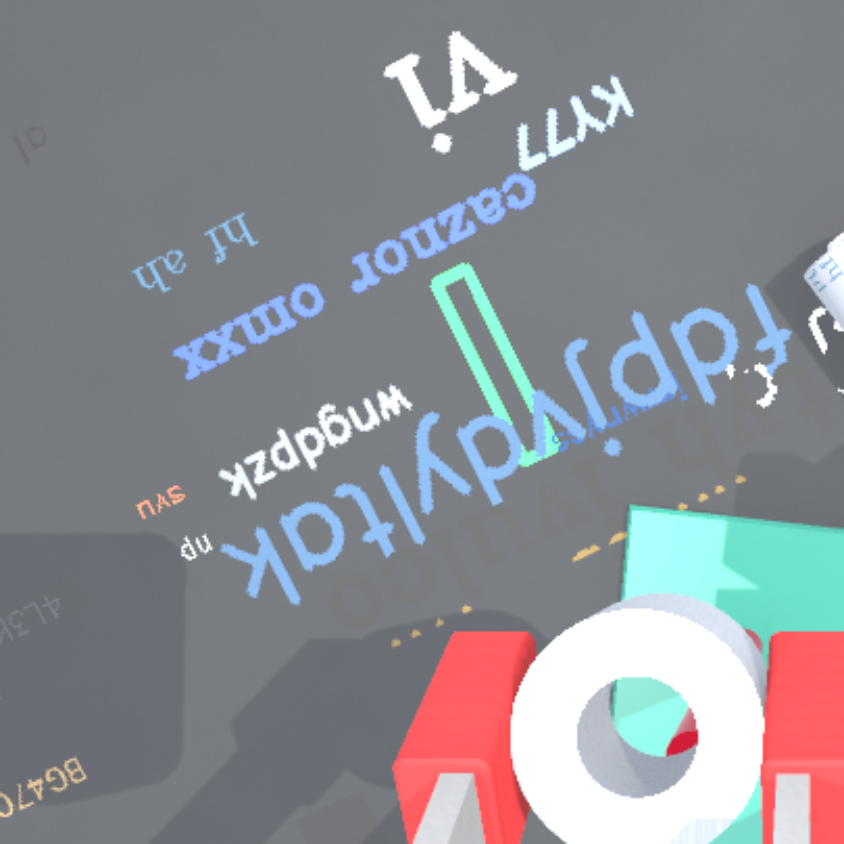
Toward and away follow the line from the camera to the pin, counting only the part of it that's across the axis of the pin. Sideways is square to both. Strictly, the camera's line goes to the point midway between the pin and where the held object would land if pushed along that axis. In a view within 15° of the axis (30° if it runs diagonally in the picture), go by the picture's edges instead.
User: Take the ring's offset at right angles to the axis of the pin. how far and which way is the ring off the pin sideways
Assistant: 6.7 mm left
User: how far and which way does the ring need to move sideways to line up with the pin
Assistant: 6.7 mm right
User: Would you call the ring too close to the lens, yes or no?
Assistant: Yes
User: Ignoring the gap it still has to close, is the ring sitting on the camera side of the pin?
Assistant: Yes
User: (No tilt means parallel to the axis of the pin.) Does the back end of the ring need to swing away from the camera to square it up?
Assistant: Yes
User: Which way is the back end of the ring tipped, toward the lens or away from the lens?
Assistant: Toward the lens
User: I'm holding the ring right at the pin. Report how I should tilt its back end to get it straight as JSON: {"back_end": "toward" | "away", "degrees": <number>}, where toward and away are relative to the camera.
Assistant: {"back_end": "away", "degrees": 8}
